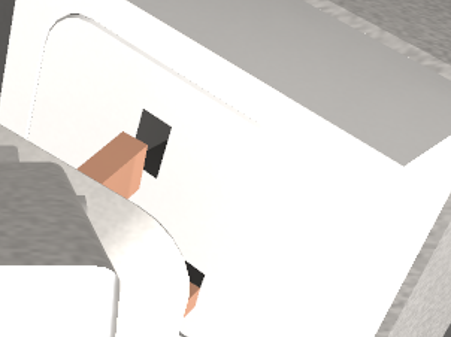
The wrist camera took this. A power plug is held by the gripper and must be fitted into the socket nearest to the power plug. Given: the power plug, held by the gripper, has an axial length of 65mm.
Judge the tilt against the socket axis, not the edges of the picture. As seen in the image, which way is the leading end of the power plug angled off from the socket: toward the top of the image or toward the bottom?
top
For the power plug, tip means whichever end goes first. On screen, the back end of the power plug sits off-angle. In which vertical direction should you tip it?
Up
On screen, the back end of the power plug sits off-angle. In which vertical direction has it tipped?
Down
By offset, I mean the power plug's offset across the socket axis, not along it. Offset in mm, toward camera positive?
5.9 mm
